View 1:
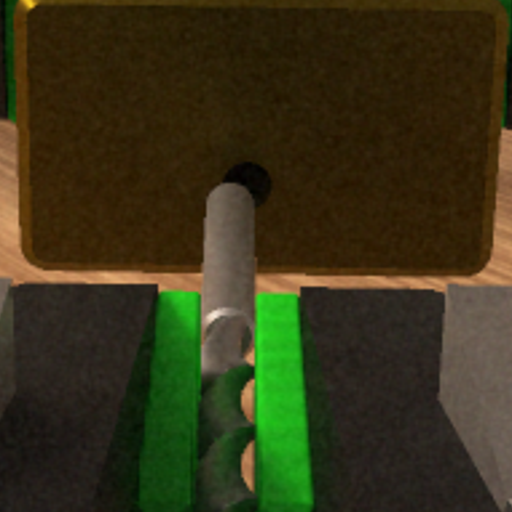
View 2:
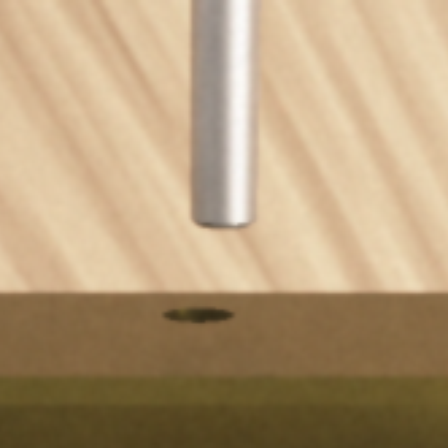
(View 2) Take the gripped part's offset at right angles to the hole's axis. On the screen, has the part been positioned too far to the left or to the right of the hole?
It has been positioned too far to the right.
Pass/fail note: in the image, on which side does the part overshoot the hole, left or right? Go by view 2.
Right
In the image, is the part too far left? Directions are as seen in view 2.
No
